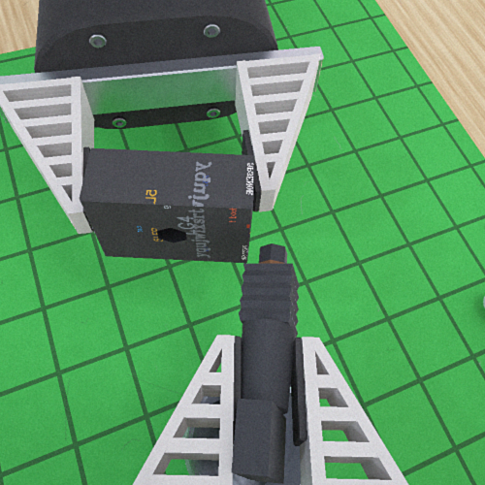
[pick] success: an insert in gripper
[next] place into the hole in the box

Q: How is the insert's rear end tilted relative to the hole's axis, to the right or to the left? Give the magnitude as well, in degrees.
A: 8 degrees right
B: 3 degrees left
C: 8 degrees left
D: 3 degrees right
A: B
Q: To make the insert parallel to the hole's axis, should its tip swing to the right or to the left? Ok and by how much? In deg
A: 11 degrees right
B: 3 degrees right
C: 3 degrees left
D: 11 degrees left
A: C
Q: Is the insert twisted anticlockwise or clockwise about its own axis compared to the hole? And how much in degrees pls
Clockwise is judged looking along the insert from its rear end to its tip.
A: Anticlockwise, 14 degrees
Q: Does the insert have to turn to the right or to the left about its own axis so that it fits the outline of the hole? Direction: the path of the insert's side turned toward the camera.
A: Right
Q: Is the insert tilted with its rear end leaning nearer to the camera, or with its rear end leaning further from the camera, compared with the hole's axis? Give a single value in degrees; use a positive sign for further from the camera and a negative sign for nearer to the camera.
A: 0
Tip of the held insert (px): (273, 249)
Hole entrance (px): (171, 235)
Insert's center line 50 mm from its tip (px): (260, 457)
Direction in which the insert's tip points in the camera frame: [0.10, -0.85, 0.52]
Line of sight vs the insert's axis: 64 degrees
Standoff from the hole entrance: 3 mm
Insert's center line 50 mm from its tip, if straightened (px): (273, 458)
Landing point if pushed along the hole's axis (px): (273, 238)
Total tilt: 3 degrees
